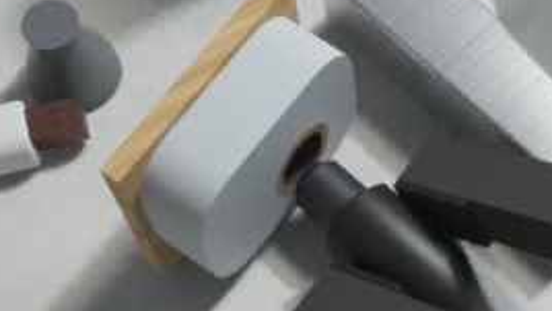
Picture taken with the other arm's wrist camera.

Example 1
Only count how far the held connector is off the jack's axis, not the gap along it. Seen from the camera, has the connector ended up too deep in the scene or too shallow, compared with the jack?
Too deep
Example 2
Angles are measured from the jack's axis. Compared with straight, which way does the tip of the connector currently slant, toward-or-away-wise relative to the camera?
Away from the camera
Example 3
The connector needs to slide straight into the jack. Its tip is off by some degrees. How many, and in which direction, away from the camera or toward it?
4 degrees, away from the camera.
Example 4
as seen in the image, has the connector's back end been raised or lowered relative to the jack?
it's been lowered.
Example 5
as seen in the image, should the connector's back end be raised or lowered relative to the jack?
it should be raised.
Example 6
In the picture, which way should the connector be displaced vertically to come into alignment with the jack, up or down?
Up
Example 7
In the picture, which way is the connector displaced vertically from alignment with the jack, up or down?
Down
